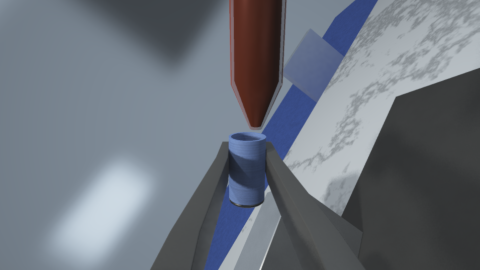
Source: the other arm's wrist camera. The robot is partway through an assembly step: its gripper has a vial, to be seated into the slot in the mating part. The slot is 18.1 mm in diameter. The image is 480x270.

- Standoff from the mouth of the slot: 20 mm

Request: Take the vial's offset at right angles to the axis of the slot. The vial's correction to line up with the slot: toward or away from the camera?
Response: Away

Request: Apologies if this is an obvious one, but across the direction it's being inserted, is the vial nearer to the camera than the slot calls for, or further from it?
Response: nearer
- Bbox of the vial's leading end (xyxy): [249, 126, 261, 130]
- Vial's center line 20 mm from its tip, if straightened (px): [256, 59]

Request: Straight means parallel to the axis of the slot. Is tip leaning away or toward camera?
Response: away

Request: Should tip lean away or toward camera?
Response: toward
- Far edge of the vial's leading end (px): [255, 126]
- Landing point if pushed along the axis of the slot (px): [254, 190]
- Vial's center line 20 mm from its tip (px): [256, 59]
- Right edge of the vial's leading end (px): [261, 128]
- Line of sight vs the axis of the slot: 75 degrees
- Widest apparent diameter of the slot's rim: 33 px
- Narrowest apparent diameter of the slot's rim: 8 px
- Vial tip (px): [255, 128]
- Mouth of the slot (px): [247, 136]
